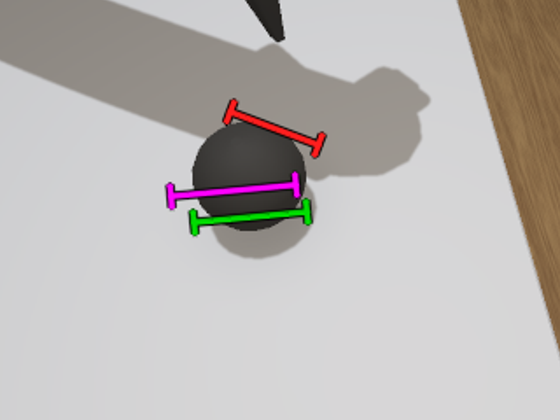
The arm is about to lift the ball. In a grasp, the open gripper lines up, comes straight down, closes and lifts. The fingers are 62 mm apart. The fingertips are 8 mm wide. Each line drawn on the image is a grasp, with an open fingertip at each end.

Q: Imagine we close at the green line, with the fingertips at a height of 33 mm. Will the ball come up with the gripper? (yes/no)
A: no
